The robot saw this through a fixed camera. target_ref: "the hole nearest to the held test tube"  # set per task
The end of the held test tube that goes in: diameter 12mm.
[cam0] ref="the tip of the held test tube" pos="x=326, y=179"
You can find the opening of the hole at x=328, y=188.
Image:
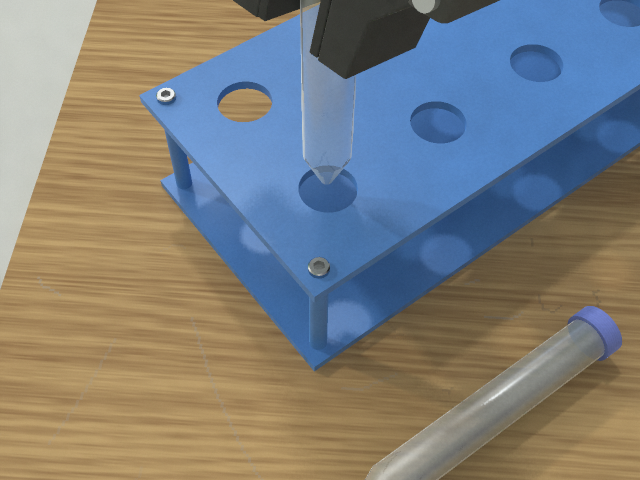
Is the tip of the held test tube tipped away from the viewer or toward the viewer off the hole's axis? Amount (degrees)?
0°
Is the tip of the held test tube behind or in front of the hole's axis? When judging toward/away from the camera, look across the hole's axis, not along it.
in front
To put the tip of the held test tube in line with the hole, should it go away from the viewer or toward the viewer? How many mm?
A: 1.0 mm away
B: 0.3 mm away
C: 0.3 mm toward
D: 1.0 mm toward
A
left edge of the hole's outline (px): x=298, y=187
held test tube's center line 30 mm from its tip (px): x=328, y=95
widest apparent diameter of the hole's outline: 60 px
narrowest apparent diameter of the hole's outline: 47 px
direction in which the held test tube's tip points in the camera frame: [-0.01, 0.56, 0.83]
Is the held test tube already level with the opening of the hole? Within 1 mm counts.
no
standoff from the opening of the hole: 4.8 mm
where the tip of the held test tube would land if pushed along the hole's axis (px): x=326, y=191
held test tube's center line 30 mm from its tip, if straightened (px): x=328, y=96
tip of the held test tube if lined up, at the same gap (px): x=328, y=176
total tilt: 0°
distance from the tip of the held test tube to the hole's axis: 1.1 mm
